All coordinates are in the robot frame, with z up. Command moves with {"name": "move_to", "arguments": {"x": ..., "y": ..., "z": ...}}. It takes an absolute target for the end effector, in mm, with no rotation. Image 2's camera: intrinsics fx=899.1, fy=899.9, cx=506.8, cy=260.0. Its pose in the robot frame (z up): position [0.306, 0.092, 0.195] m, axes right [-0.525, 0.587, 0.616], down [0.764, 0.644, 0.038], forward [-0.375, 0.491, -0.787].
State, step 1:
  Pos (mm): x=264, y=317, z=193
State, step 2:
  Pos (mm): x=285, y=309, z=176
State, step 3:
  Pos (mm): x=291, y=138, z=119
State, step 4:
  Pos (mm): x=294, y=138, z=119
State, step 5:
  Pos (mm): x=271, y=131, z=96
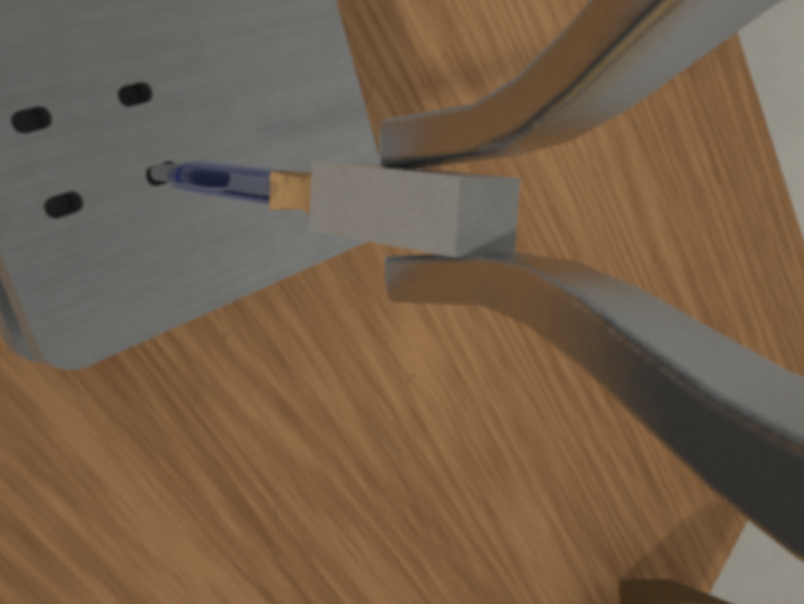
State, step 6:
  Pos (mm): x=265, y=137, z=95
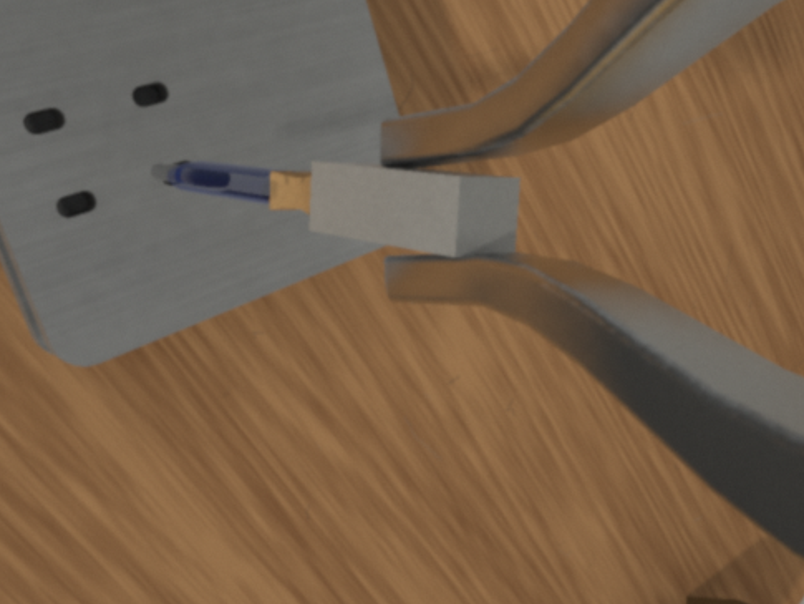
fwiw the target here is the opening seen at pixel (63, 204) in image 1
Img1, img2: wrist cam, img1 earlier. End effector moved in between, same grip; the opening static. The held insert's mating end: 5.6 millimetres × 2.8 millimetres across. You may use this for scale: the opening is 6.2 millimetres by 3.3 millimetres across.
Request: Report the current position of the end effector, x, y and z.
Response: x=265, y=137, z=95
